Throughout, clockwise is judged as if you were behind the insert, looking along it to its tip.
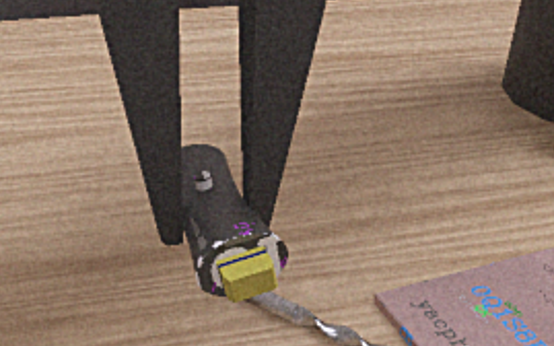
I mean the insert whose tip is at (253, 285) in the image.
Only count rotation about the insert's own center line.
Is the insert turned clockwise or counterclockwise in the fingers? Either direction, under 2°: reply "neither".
clockwise
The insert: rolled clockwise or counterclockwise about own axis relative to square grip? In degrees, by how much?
clockwise, 11.3°
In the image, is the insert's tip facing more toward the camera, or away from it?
toward
